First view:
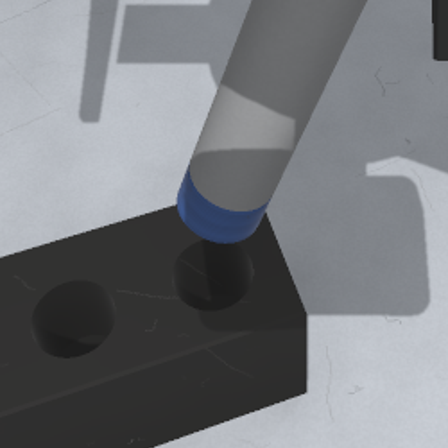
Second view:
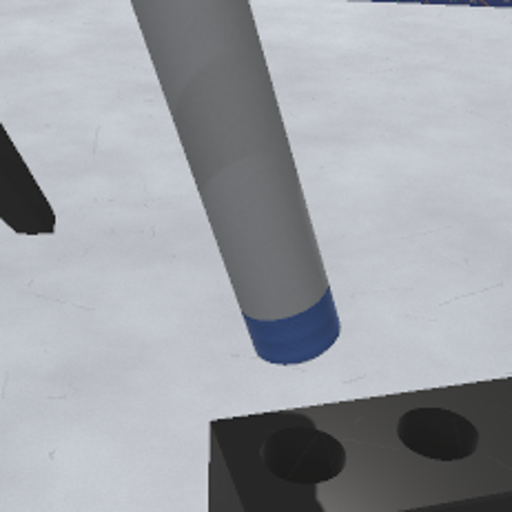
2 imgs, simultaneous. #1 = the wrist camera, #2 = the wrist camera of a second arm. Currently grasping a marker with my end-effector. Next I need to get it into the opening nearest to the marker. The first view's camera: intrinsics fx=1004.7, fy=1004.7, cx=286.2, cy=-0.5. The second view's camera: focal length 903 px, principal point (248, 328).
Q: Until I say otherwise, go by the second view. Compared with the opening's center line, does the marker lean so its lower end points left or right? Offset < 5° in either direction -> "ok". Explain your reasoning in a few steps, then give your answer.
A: Lower end at (298, 339)
50 mm back along its center line: (217, 85)
If it were straight, that would be at (321, 69)
The difference has a component of 102.1 px left
At about 6.51 px/mm, that's 102.1 / 6.51 = 15.7 mm
Its top leans asin(15.7 / 50) = 18° that way, so its lower end points right
Answer: Right
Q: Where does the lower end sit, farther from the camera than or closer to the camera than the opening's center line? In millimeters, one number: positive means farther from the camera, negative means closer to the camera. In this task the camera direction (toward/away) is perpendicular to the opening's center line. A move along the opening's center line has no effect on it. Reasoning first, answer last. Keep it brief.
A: The second view: lower end at (298, 339), opening at (303, 454)
The first view: lower end at (217, 209), opening at (212, 273)
Let g be the gap along the axis, d the offset away from the second view's camera, and s the offset to the right in the second view
s ≈ -2.9 mm
In the second view it looks 20.6 mm out along the axis: 0.76 g + 0.65 d + 0.01 s = 20.6
In the first view it looks 11.5 mm out along the axis: 0.52 g - 0.84 d + 0.18 s = 11.5
Solving: g = 25.8 mm, d = 1.6 mm
Answer: 1.6
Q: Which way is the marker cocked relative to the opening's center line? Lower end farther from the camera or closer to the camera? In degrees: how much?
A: Farther, 4°
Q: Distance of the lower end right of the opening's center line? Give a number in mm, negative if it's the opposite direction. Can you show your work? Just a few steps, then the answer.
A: Lower end at (298, 339), opening at (303, 454)
Gap along the axis ≈ 25.9 mm
Pushed straight in, it lands at (289, 447)
Its miss has a component of 14.9 px left
Scale that way ≈ 5.05 px/mm
Offset = 14.9 / 5.05 = 3.0 mm
Answer: -3.0
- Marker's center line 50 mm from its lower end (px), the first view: (298, 22)
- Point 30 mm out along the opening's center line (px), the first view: (201, 188)
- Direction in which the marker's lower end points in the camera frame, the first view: [-0.30, 0.72, 0.63]
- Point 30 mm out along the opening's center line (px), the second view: (315, 327)
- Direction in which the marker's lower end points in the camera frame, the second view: [0.28, 0.79, 0.55]
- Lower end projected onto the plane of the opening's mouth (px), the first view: (226, 280)
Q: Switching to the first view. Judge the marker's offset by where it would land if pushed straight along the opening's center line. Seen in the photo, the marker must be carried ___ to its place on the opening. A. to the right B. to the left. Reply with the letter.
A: B
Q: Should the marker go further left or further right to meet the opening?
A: left
